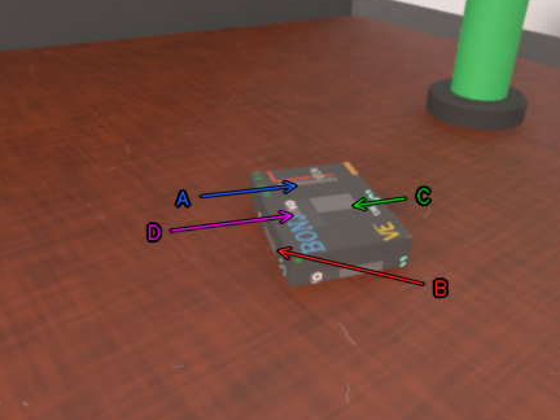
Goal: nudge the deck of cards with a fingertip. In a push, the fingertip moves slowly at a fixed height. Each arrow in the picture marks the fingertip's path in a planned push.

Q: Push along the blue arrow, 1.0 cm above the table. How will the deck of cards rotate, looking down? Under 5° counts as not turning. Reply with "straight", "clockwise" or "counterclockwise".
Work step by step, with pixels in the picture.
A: The push goes from (201, 196) to (295, 185).
In the picture, it goes mostly right.
The center of mass is at (323, 215).
The push's line passes above the center of mass.
Pushing right, above the center of mass, turns it clockwise.
Answer: clockwise
